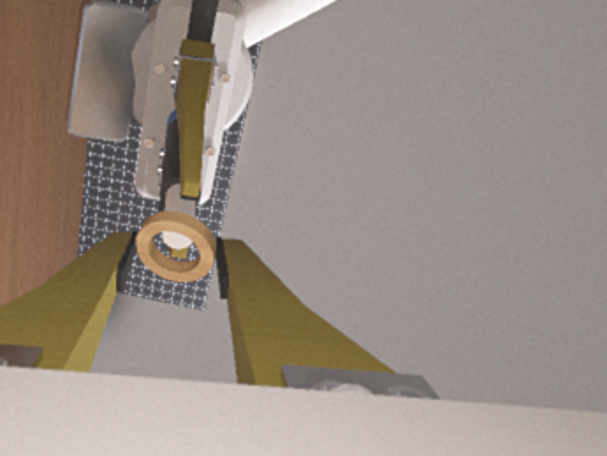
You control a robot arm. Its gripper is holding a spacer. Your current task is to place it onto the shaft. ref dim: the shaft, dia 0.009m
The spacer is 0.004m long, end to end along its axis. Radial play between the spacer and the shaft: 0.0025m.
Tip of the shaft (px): (178, 235)
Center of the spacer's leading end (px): (178, 241)
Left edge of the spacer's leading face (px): (140, 233)
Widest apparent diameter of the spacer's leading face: 79 px
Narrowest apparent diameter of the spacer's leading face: 56 px
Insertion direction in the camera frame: [0.07, -0.53, 0.85]
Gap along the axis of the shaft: 10.5 mm
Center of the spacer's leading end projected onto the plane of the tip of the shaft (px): (179, 221)

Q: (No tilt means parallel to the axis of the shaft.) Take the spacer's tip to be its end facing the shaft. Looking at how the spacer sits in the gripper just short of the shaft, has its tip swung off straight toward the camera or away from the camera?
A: Its tip has swung 10° toward the camera.

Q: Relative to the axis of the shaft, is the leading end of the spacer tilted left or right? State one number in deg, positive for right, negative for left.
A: 14

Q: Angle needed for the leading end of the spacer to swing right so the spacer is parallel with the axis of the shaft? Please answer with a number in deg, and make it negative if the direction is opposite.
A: -14

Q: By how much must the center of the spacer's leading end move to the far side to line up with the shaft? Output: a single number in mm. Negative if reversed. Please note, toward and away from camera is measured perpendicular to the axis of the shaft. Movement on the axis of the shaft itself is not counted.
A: 4.7

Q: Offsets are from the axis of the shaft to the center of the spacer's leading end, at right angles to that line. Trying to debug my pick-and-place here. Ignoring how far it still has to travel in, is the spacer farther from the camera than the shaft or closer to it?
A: Closer
